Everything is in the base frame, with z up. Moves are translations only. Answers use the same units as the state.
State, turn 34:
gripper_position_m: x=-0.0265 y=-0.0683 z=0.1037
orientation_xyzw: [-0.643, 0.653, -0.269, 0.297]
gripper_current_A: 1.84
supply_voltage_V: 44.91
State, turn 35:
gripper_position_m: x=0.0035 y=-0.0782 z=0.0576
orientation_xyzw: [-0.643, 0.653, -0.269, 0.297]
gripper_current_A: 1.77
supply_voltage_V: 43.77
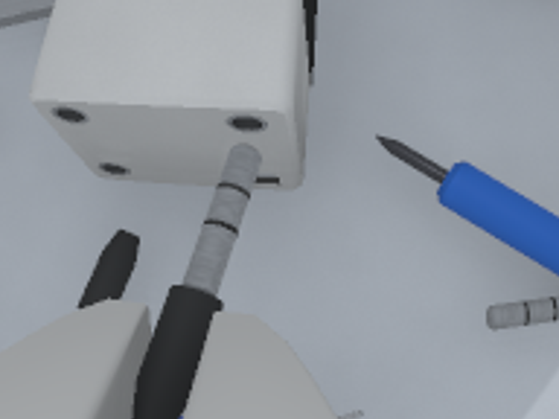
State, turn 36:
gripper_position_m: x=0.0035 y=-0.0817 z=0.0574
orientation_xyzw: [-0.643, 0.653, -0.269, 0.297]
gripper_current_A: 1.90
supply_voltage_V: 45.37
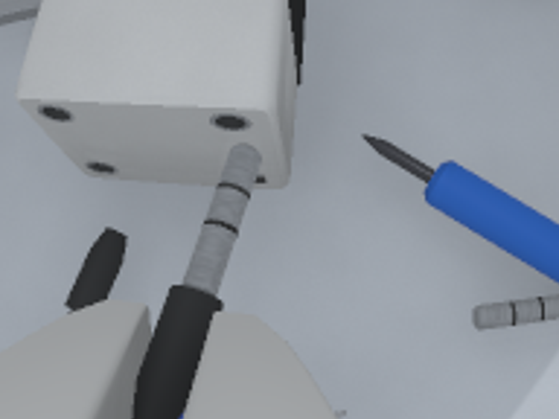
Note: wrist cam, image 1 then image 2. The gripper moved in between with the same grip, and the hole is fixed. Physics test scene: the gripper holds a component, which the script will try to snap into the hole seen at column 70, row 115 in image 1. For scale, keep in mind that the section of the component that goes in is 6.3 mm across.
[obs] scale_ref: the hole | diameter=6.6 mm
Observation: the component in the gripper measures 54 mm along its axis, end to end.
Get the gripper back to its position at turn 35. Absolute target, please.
x=0.0035 y=-0.0782 z=0.0576
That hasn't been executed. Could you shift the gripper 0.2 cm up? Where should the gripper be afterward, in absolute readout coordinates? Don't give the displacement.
x=0.0035 y=-0.0817 z=0.0594
